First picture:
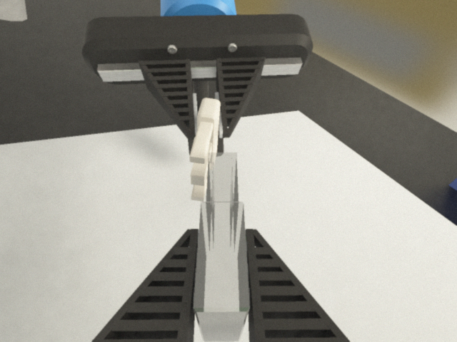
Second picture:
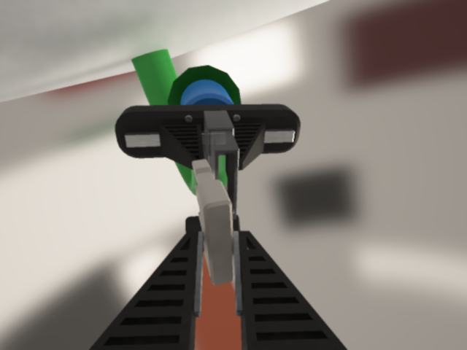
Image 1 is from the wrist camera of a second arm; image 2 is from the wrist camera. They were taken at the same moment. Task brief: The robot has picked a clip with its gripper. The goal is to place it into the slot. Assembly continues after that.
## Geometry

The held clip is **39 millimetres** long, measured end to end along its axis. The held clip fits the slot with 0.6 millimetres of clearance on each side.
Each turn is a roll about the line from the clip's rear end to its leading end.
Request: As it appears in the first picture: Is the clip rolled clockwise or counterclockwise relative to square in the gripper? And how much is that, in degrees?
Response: clockwise, 4°
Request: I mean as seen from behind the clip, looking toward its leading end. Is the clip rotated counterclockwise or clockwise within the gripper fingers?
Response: counterclockwise
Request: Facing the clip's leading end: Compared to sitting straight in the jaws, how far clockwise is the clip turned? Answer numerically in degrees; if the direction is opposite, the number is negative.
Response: 4
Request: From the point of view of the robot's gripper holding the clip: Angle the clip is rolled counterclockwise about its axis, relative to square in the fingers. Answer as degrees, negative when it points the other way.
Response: 4
